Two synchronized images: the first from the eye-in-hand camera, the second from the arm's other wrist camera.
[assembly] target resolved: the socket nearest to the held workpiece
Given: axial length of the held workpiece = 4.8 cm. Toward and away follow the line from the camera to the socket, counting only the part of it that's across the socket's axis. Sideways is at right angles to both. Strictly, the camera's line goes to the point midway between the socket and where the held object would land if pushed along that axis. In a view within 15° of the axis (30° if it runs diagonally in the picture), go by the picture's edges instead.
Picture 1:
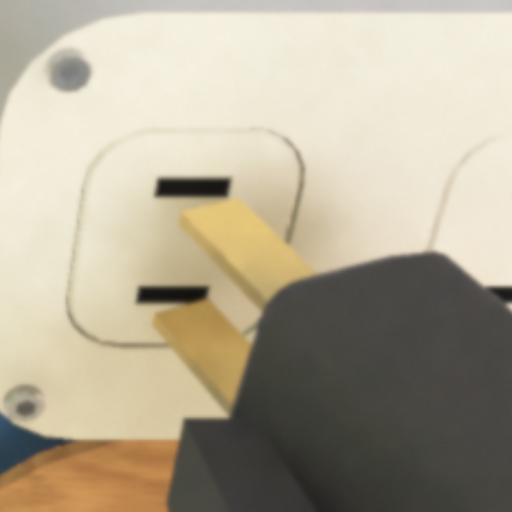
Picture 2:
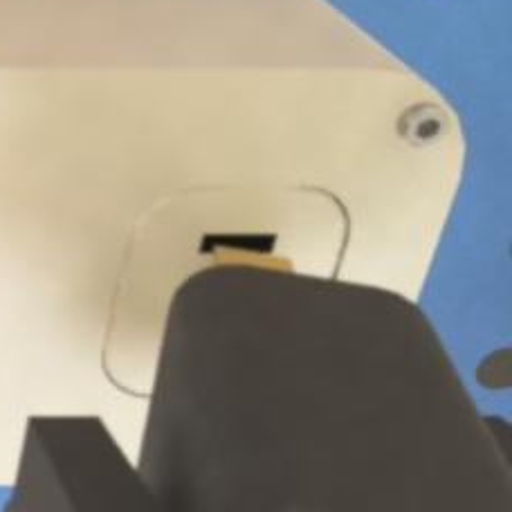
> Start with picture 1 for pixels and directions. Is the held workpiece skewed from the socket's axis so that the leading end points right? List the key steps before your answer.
Leading end at (191,260)
20 mm back along its center line: (344,423)
If it were straight, that would be at (277,416)
The difference has a component of 56.4 px right
At about 12.83 px/mm, that's 56.4 / 12.83 = 4.4 mm
Its tail end leans asin(4.4 / 20) = 13° that way, so its leading end points left
Answer: No
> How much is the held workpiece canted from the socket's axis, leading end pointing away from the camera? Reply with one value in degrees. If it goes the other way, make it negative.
-14
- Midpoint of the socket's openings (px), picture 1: (182,242)
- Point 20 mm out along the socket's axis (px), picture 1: (264,391)
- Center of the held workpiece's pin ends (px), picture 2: (236,315)
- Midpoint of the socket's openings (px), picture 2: (223,297)
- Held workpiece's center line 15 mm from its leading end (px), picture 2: (266,413)
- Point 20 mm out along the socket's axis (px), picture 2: (338,455)
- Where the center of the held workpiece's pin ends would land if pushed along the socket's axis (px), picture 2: (223,296)
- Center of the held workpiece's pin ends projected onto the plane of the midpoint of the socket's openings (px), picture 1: (182,242)
